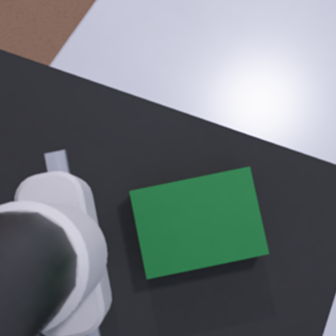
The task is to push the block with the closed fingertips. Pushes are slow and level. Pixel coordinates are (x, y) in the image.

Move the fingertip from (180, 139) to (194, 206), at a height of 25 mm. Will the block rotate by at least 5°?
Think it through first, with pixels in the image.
In the image, it goes mostly down.
The center of mass is at (197, 222).
The push's line passes through the center of mass.
Pushing down, through the center of mass, slides it with almost no turn.
Answer: No.
